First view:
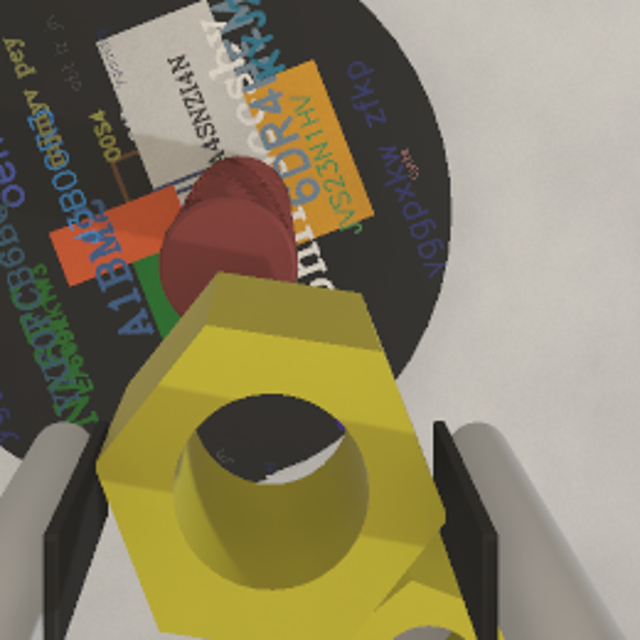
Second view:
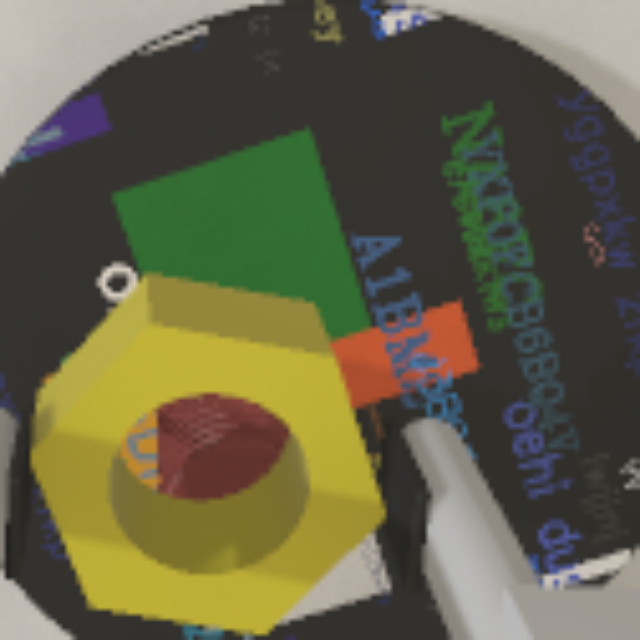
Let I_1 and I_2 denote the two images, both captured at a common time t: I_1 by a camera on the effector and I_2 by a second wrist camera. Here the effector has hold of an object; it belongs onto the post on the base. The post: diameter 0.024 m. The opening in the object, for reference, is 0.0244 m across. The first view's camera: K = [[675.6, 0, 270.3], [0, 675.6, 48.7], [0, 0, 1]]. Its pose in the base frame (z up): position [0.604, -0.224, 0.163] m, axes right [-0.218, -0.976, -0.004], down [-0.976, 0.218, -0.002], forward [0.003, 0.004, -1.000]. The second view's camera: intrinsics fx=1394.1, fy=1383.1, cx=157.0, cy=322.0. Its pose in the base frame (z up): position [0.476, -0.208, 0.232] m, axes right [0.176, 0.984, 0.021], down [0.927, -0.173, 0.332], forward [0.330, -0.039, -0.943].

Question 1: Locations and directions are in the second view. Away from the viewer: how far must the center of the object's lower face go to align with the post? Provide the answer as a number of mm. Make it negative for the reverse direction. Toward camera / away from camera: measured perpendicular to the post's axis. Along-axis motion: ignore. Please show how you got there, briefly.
The second view: leading end at (201, 419), post at (242, 515)
The first view: leading end at (270, 405), post at (227, 267)
Let g be the gap along the axis, d the offset away from the second view's camera, and s the offset to the right in the second view
s ≈ -3.6 mm
In the second view it looks -13.6 mm out along the axis: 0.47 g + 0.89 d + 0.02 s = -13.6
In the first view it looks 18.3 mm out along the axis: 0.31 g - 0.87 d + 0.37 s = 18.3
Solving: g = 8.3 mm, d = -19.6 mm
So: 19.6
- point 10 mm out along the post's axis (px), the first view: (222, 288)
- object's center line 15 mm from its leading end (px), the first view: (270, 465)
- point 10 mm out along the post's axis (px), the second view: (247, 549)
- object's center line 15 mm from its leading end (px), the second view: (207, 467)
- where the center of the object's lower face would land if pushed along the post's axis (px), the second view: (198, 396)
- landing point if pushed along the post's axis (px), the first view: (271, 379)

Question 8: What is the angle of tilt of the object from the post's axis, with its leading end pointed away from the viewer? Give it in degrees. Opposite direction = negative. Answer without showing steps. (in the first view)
0
